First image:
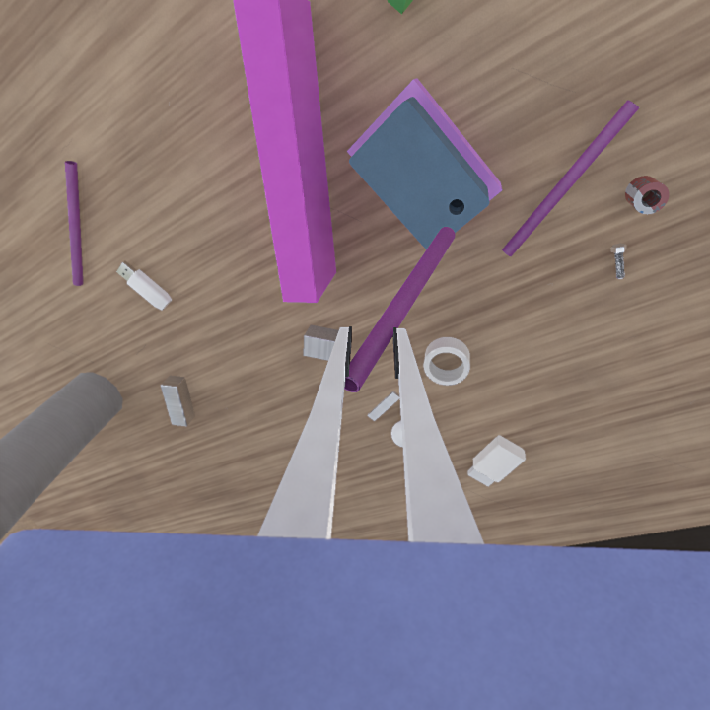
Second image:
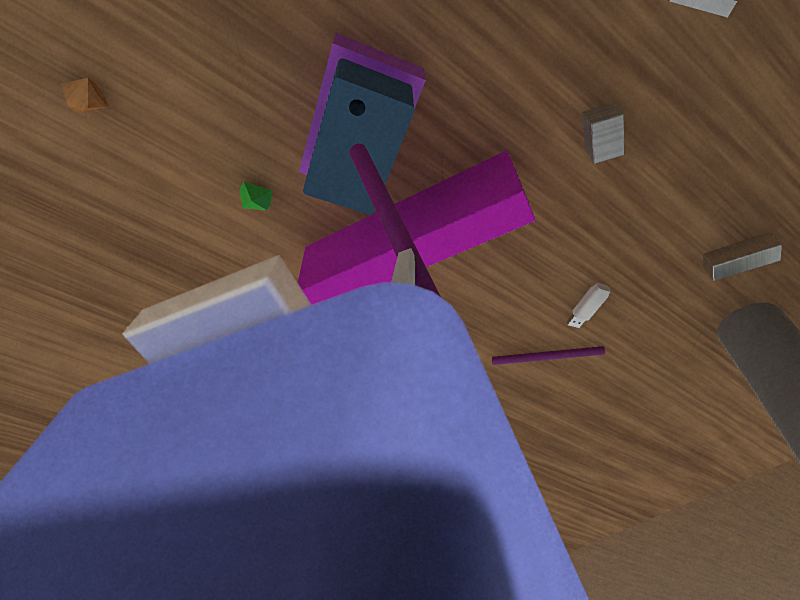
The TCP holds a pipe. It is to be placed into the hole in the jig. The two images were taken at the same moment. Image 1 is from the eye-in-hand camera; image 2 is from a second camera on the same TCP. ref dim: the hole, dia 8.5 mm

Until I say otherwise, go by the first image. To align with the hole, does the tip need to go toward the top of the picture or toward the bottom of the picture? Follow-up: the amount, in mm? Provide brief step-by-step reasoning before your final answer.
Tip at (447, 234), hole at (456, 207)
Gap along the axis ≈ 45.0 mm
Pushed straight in, it lands at (450, 209)
Its miss has a component of 2.5 px toward the bottom of the picture
Scale that way ≈ 1.85 px/mm
Offset = 2.5 / 1.85 = 1.4 mm
=> 1.4 mm up

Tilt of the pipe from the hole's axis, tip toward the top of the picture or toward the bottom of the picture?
Up

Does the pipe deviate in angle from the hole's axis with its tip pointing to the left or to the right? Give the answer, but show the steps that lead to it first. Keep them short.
Tip at (447, 234)
50 mm back along its center line: (407, 294)
If it were straight, that would be at (441, 274)
The difference has a component of 32.2 px to the left
At about 2.55 px/mm, that's 32.2 / 2.55 = 12.6 mm
Its back end leans asin(12.6 / 50) = 15° that way, so its tip points to the right
=> Right
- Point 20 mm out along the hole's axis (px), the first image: (455, 217)
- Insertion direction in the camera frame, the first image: [0.21, -0.52, 0.83]
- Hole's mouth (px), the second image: (357, 107)
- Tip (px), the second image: (358, 151)
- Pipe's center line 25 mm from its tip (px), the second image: (374, 184)
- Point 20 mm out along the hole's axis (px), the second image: (355, 123)
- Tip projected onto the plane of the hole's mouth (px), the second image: (362, 112)

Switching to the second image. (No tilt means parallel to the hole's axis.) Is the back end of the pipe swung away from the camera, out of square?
Yes
